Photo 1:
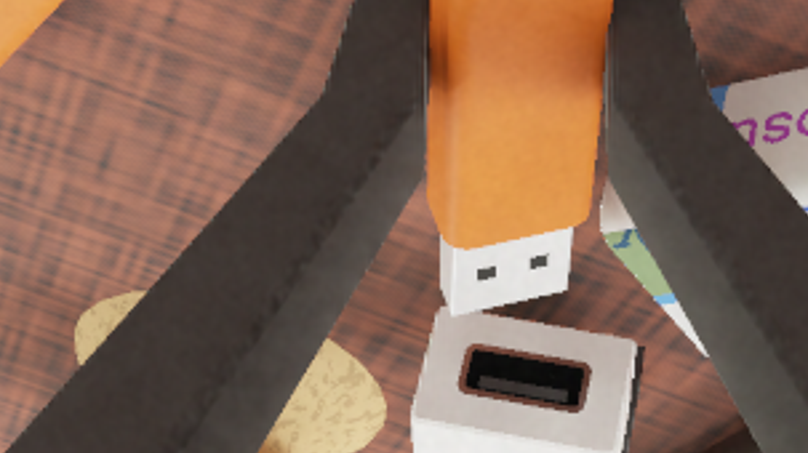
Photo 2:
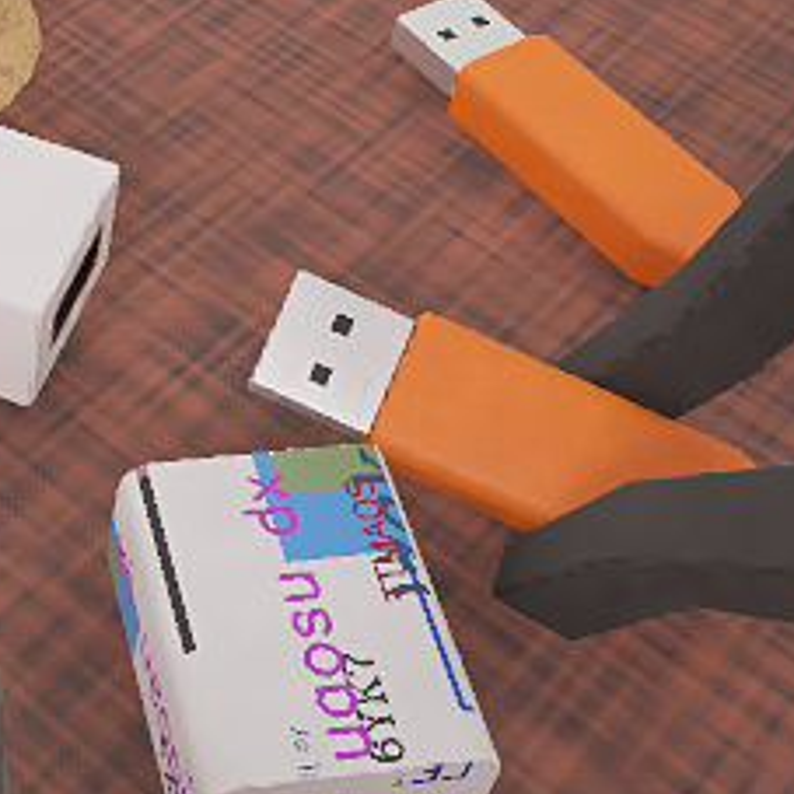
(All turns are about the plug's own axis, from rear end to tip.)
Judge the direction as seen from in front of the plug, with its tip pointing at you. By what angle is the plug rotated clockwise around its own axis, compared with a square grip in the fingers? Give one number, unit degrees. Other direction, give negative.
19
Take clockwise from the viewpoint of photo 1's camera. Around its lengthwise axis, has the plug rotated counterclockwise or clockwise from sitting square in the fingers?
Counterclockwise
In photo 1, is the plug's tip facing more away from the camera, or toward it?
Away
